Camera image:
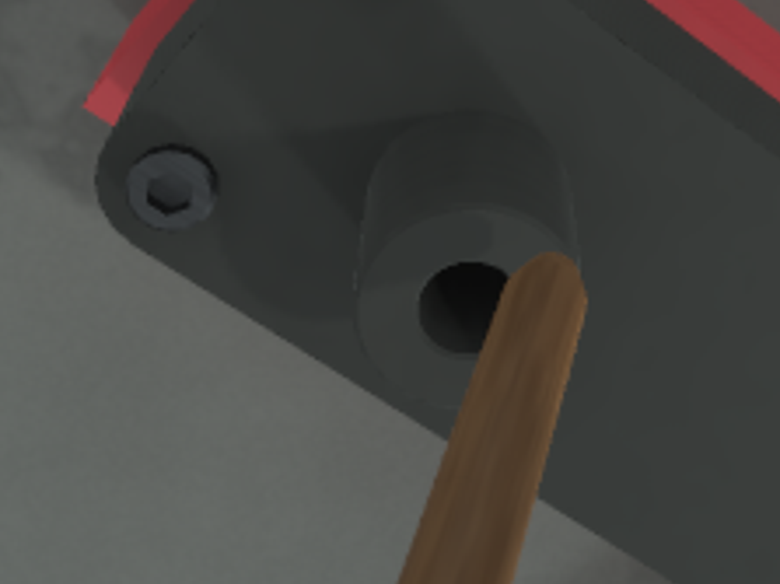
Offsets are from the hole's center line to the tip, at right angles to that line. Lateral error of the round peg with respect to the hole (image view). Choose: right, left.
Right
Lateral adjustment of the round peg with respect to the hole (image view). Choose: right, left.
Left
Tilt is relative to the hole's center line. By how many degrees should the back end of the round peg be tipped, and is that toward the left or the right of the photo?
11°, toward the right.
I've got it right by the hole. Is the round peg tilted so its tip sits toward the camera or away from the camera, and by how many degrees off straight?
Tip toward the camera, 2°
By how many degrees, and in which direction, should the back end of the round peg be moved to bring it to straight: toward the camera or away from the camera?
2°, toward the camera
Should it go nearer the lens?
No
